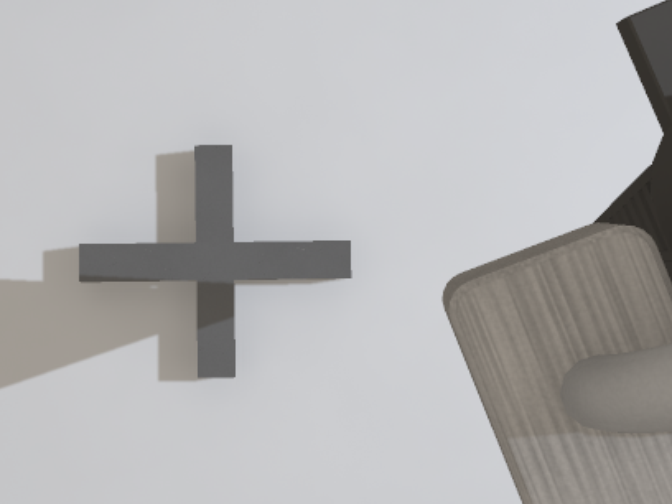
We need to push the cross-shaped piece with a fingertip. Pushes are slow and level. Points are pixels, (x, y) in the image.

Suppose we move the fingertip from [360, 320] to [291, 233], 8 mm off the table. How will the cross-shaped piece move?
It slides, and turns counterclockwise by about 25° (seen from above).

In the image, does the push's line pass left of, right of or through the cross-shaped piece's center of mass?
Right of it

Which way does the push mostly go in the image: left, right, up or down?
up
